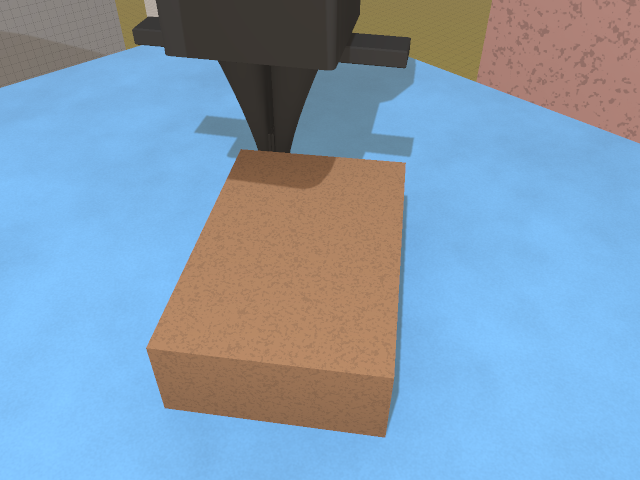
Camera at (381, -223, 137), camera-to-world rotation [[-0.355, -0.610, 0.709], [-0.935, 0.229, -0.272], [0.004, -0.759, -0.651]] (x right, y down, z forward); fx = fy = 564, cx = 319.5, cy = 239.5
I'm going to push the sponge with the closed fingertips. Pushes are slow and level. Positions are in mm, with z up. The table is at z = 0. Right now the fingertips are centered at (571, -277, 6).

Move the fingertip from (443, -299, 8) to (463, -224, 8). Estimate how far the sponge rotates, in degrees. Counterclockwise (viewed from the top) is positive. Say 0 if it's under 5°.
-39
